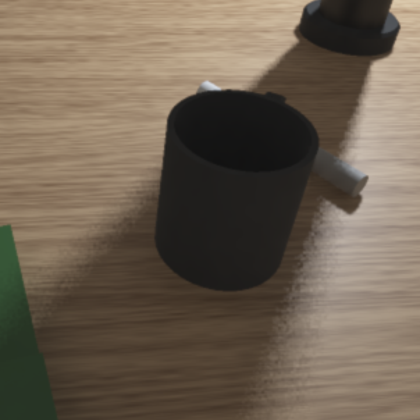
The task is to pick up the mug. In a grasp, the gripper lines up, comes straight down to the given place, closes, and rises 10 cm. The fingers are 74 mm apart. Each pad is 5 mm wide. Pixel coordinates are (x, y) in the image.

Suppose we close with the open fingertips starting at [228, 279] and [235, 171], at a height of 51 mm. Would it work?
Yes.
